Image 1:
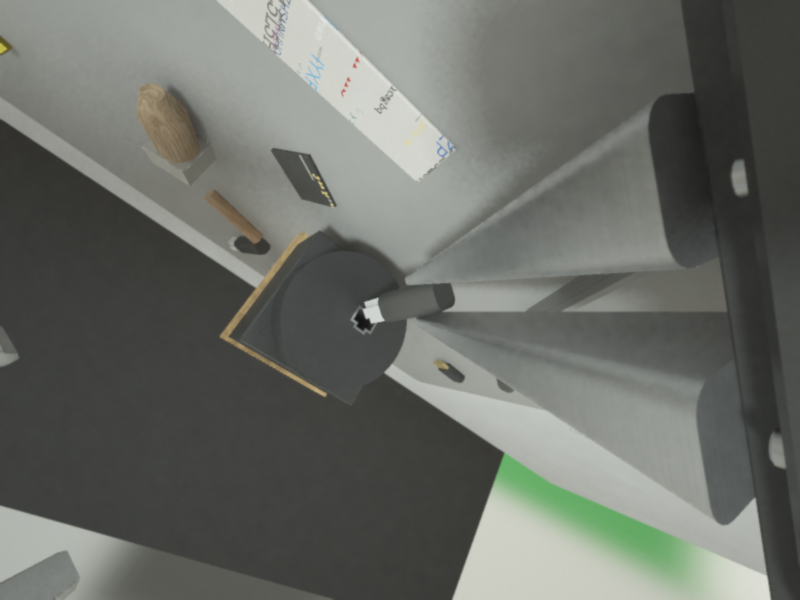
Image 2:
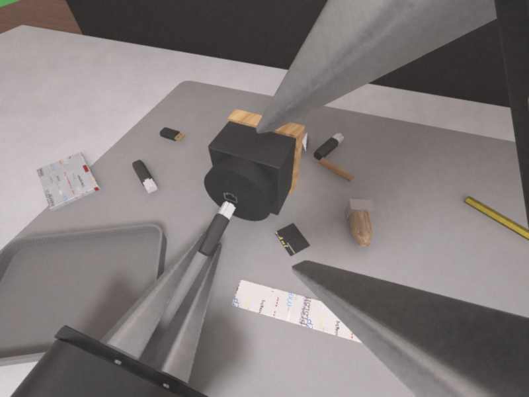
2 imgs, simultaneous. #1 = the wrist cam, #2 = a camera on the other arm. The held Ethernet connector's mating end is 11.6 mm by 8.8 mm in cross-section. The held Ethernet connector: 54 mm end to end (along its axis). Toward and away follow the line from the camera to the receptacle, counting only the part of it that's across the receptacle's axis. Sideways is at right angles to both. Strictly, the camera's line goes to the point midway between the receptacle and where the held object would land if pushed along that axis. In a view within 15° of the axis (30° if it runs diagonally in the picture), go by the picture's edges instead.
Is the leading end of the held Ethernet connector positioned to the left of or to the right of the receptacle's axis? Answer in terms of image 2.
right
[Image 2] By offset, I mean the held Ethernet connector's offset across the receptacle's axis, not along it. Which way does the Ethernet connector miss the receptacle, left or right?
right
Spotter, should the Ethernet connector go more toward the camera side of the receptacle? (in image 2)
Yes
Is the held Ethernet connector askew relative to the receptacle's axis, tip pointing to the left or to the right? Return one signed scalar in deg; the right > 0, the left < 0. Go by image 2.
-3
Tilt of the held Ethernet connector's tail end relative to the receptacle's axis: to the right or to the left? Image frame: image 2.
right
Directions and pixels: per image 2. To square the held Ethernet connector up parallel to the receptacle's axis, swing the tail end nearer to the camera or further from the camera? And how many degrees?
7 degrees nearer
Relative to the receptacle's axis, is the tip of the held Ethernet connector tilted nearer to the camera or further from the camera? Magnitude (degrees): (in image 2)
7 degrees nearer
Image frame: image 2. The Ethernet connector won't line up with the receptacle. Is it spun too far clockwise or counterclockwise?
It's spun 39° too far clockwise.
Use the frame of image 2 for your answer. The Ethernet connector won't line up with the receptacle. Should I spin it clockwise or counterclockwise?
Spin it 39° counterclockwise.
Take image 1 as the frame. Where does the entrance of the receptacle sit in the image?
[364, 320]
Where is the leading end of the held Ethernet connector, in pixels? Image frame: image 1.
[372, 311]
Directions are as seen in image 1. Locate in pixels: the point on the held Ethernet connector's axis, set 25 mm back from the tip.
[401, 304]
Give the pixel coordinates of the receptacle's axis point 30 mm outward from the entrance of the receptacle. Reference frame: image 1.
[394, 320]
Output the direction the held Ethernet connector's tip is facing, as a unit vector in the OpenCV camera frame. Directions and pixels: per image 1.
[-0.61, 0.16, 0.78]
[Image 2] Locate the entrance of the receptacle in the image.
[230, 197]
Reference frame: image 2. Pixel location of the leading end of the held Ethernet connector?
[229, 204]
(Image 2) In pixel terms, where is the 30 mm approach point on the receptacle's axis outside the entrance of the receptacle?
[215, 221]
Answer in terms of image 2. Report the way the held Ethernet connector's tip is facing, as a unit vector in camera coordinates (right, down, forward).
[0.39, -0.80, 0.45]
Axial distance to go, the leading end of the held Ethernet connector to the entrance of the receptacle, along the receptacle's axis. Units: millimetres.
5 mm
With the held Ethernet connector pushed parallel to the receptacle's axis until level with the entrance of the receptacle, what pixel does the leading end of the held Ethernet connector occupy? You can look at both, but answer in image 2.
[231, 201]
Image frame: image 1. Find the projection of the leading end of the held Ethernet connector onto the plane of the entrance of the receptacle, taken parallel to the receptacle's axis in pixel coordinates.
[368, 311]
